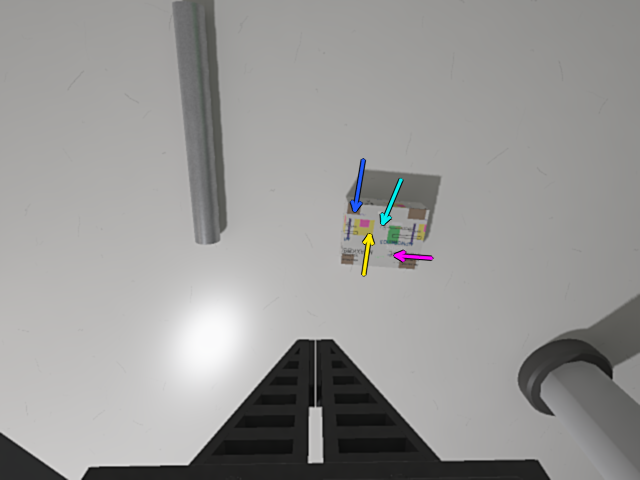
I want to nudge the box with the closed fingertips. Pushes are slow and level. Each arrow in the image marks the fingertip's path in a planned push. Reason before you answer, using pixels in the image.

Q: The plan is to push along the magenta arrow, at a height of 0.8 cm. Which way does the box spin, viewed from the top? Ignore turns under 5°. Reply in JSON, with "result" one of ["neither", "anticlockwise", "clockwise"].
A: Center of mass: [381, 232]
Path: [431, 258] to [395, 255]
Looking along the push, its line passes 2.2 cm left of the center of mass.
Pushing on the left turns it clockwise.
Answer: {"result": "clockwise"}
